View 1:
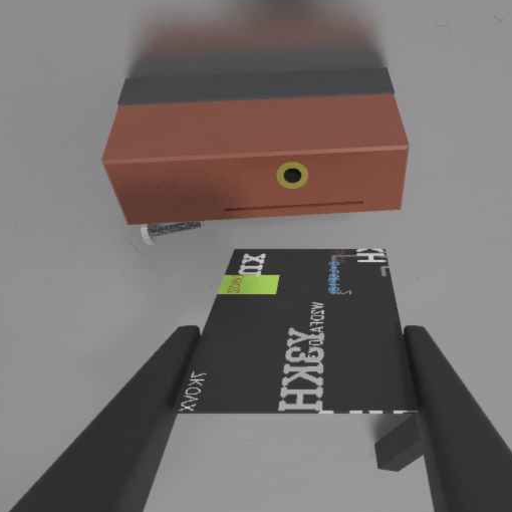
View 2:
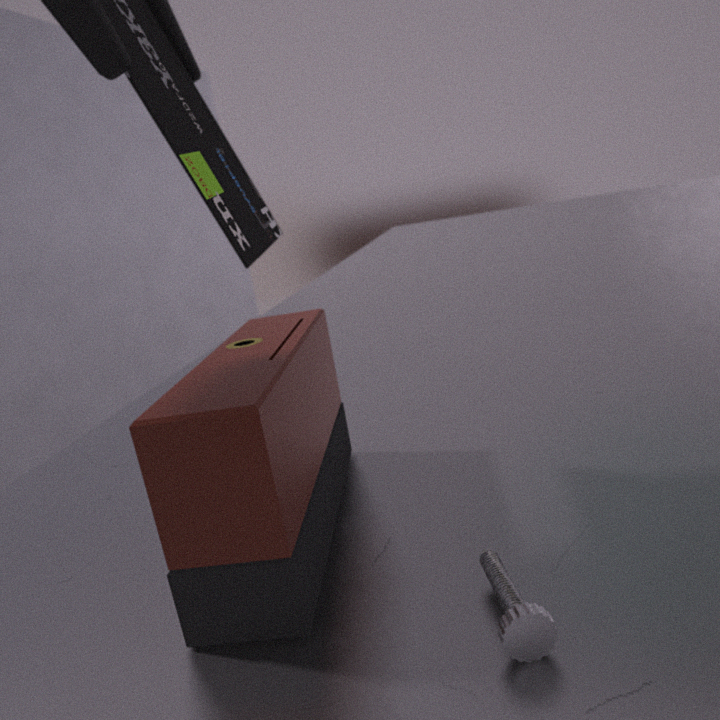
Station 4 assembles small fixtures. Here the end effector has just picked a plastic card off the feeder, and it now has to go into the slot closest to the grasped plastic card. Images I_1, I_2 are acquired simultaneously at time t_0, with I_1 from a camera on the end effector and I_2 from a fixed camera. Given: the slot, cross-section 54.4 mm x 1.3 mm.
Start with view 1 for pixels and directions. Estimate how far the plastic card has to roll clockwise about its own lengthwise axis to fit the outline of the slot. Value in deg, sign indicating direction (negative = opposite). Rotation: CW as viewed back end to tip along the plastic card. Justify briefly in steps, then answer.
Across its tip, its midline runs from x=238, y=250 to x=381, y=250
Matched to the slot, that would run from x=238, y=250 to x=381, y=249
So it's rolled about 1° clockwise
So: -1
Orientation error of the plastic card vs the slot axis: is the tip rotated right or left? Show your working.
Tip at x=309, y=250
50 mm back along its center line: x=303, y=324
If it were straight, that would be at x=319, y=366
The difference has a component of 13.5 px left
At about 3.47 px/mm, that's 13.5 / 3.47 = 3.9 mm
Its back end leans asin(3.9 / 50) = 4° that way, so its tip points right
So: Right
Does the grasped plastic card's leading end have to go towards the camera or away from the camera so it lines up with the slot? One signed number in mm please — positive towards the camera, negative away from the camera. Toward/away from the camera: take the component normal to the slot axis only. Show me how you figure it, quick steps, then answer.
View 1: tip at x=309, y=250, slot at x=294, y=206
View 2: tip at x=267, y=249, slot at x=288, y=336
Let g be the gap along the axis, d the offset away from view 1's camera, and s the offset to the right in view 1
s ≈ 4.5 mm
In view 1 it looks 15.6 mm out along the axis: 0.63 g + 0.78 d - 0.01 s = 15.6
In view 2 it looks 27.8 mm out along the axis: 0.98 g - 0.04 d + 0.2 s = 27.8
Solving: g = 27.4 mm, d = -2.0 mm
So: -2.0
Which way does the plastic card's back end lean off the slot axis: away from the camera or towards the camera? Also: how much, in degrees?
20 degrees towards
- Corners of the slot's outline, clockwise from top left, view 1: x=227, y=208, x=360, y=201, x=360, y=203, x=228, y=211
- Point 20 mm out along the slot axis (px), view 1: x=296, y=240
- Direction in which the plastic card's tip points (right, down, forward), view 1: [0.00, -0.54, 0.84]
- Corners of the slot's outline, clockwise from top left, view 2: x=300, y=319, x=303, y=318, x=273, y=358, x=268, y=359
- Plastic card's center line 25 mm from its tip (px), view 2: x=222, y=176
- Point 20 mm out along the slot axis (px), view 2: x=275, y=273
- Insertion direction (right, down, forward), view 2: [0.17, 0.95, 0.26]
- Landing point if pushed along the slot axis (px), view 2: x=284, y=334
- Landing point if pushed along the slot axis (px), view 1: x=305, y=201
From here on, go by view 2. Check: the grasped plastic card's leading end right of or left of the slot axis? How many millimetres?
1.1 mm left
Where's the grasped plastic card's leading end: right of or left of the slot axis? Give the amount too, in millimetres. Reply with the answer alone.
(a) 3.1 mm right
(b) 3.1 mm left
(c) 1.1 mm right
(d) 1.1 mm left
d
